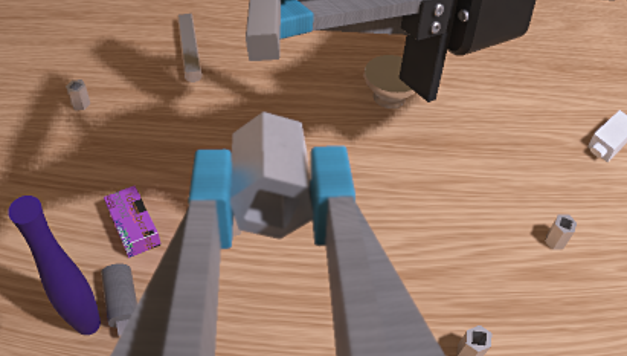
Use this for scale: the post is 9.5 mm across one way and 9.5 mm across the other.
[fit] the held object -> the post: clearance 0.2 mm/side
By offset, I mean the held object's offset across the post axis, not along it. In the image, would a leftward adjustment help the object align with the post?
Yes
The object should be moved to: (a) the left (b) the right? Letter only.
a
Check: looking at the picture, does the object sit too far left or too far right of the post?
Too far right
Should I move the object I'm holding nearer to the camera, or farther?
I should move it nearer.
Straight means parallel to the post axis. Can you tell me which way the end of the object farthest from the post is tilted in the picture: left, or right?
Right
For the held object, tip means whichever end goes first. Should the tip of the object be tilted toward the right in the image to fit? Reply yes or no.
yes
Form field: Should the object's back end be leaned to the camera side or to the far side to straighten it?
The back end should be leaned 7° to the far side.
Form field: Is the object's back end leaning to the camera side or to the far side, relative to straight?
The back end leans 7° to the camera side.
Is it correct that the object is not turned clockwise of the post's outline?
No
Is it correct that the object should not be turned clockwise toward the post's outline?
Yes
